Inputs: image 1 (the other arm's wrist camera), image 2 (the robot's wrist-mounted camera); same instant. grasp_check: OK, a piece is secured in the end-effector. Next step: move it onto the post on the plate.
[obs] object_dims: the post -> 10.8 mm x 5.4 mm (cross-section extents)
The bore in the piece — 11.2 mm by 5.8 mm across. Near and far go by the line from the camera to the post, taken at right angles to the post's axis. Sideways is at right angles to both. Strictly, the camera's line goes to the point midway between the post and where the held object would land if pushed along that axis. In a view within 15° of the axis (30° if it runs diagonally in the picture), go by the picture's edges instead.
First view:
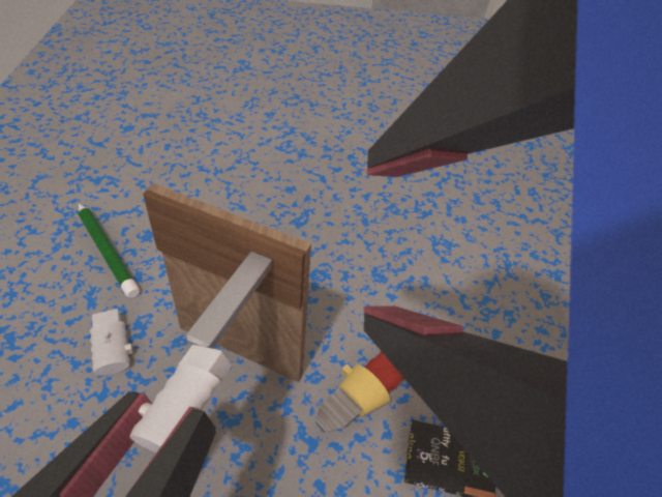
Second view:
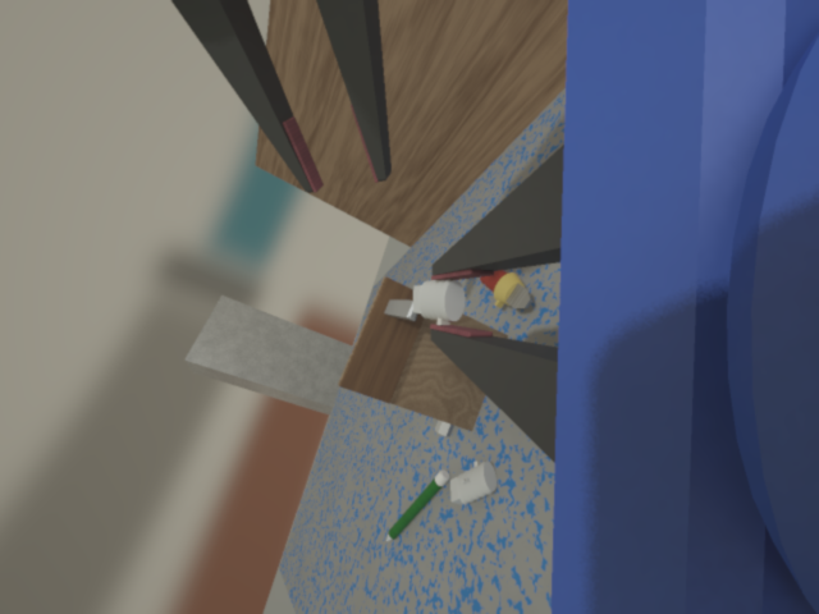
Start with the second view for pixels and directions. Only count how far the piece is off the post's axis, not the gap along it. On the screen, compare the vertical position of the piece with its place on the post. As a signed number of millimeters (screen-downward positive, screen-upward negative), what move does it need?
+7 mm
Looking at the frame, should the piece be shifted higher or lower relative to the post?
Lower
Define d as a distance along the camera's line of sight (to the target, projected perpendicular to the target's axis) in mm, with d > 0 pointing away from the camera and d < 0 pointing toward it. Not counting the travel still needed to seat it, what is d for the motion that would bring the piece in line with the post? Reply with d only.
-3
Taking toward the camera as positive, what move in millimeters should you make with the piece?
3 mm
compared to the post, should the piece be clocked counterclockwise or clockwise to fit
clockwise
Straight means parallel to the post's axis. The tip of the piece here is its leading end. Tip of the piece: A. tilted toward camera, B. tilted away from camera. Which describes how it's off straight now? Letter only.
A
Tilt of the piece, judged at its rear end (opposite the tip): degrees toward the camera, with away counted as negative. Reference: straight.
-2°
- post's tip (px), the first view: (196, 345)
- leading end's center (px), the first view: (212, 354)
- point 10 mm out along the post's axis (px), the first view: (181, 366)
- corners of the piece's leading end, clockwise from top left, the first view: (192, 343), (222, 350), (232, 366), (203, 359)
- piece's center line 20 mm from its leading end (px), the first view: (182, 399)
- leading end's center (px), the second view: (421, 299)
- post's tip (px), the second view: (415, 310)
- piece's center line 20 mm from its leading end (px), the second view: (436, 300)
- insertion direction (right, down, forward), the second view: [-0.33, -0.03, 0.94]
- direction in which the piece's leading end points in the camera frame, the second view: [-0.37, -0.04, 0.93]
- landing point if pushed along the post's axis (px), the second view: (420, 299)
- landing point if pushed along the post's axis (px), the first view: (212, 354)
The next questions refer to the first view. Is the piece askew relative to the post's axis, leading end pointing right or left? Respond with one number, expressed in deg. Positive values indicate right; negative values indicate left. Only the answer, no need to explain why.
-1
